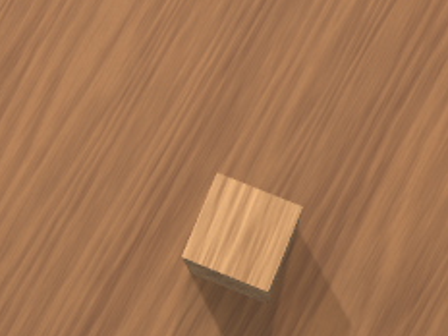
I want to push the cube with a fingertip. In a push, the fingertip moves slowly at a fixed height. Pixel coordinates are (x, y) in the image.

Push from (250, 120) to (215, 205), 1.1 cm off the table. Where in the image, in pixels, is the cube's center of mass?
(243, 241)

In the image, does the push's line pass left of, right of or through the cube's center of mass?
Left of it

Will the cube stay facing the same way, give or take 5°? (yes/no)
no
